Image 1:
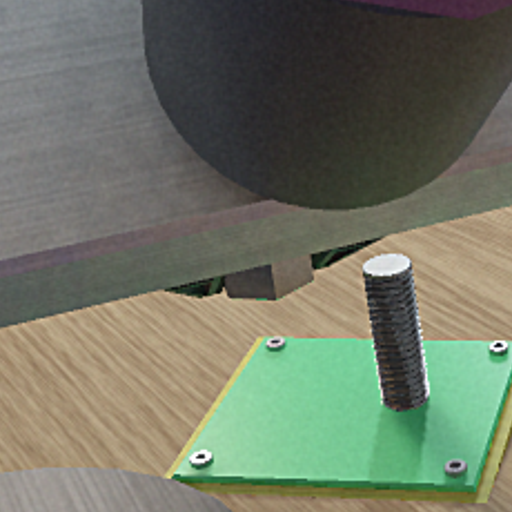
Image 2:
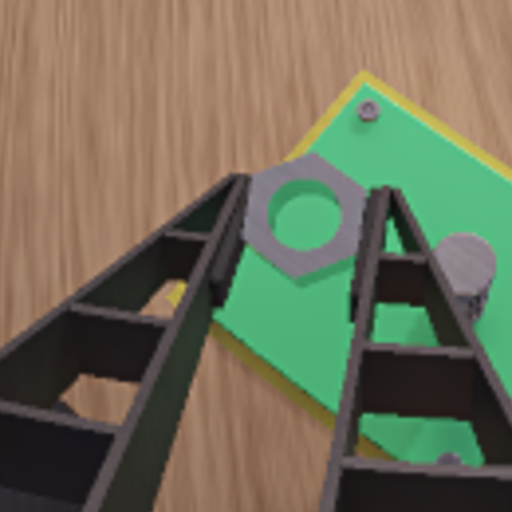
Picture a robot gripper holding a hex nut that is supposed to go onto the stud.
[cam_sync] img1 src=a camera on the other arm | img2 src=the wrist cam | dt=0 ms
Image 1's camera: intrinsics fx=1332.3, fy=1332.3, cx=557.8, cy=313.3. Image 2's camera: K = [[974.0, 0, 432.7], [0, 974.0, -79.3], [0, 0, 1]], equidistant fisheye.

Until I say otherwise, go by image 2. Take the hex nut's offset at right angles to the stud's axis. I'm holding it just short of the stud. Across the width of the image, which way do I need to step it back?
To the right.
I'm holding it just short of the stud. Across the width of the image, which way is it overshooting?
To the left.
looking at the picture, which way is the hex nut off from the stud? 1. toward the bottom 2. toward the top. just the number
2
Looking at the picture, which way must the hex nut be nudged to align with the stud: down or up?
Down
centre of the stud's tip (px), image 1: (386, 264)
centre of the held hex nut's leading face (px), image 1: (267, 279)
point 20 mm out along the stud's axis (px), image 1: (375, 185)
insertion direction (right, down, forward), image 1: [0.06, 0.87, 0.48]
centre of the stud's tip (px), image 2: (463, 263)
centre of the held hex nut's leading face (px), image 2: (309, 228)
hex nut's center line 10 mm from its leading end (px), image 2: (304, 214)
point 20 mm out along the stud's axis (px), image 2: (467, 234)
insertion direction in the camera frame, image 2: [-0.01, 0.55, 0.84]
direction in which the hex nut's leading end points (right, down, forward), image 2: [-0.03, 0.52, 0.85]
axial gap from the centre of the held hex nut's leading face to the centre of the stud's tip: 1.7 mm
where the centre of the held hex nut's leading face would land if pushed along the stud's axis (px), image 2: (310, 230)
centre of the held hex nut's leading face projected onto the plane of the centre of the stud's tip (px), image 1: (268, 286)
